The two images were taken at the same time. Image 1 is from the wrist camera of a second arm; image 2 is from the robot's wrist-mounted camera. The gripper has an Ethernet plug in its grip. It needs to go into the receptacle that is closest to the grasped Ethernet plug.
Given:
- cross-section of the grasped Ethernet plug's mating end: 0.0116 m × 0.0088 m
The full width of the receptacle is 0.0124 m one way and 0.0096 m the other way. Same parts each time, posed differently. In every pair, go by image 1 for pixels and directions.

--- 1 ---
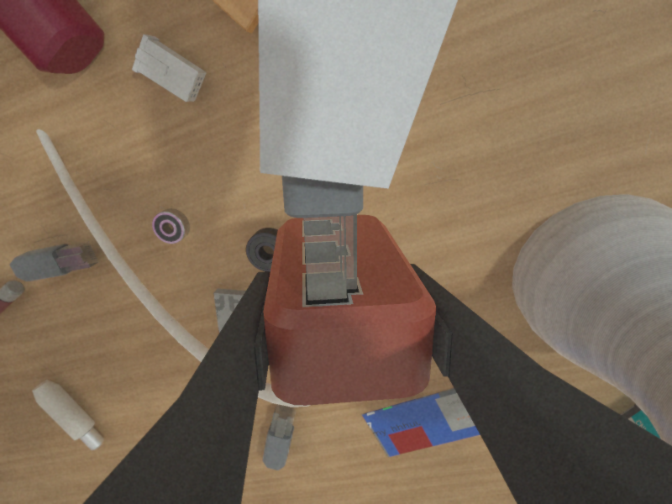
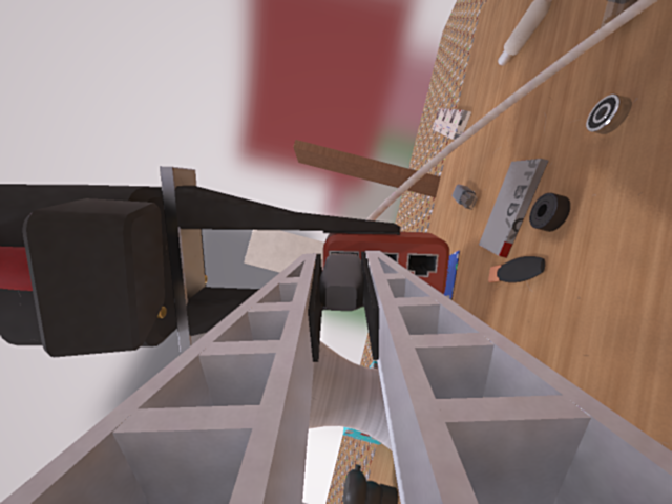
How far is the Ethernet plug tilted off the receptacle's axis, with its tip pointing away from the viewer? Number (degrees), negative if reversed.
0
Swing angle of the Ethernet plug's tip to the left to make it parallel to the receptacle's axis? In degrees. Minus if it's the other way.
0
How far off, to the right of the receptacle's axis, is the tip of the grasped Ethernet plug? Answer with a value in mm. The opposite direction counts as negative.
0
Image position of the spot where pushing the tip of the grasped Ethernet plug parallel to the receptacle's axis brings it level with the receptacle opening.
(325, 287)

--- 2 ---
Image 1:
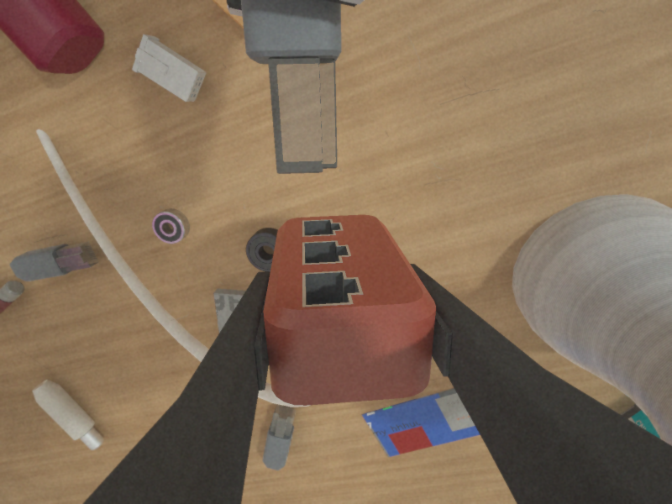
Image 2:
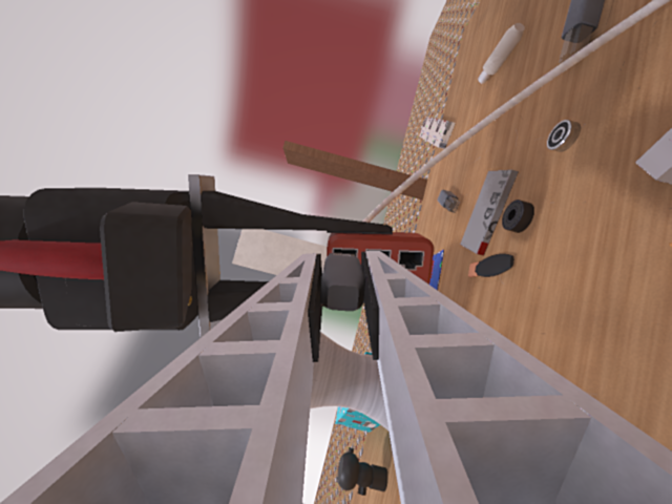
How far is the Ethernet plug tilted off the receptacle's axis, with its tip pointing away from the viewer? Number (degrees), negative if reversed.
0
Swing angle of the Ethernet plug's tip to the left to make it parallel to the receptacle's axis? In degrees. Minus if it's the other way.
0
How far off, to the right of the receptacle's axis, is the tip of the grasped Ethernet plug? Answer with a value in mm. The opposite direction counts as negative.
-3
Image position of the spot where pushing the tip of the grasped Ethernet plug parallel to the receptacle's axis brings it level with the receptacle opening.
(308, 294)

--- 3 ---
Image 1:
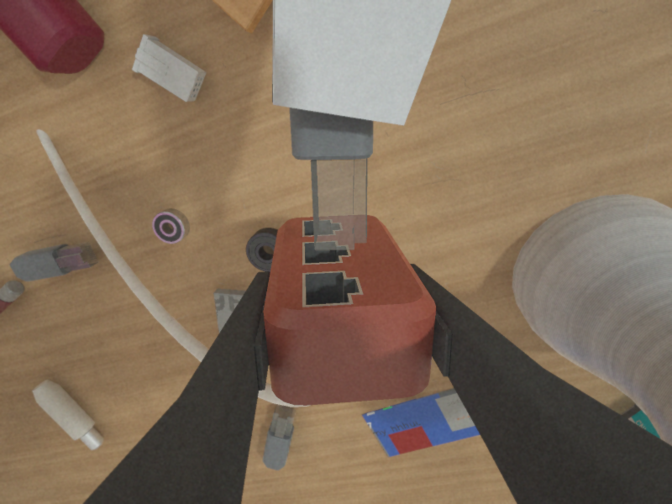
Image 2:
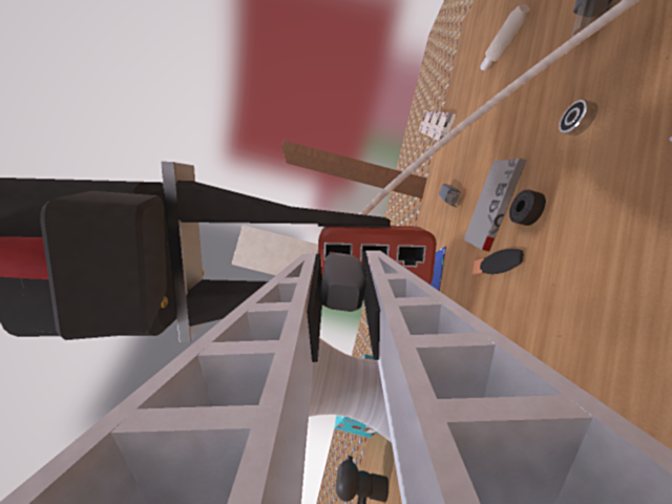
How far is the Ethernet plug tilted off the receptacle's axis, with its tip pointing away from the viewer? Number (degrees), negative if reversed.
0
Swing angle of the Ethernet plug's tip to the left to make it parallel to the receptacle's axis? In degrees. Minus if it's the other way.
0
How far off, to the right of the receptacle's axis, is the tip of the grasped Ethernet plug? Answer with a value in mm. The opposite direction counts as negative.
2
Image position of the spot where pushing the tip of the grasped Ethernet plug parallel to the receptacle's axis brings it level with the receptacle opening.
(336, 283)
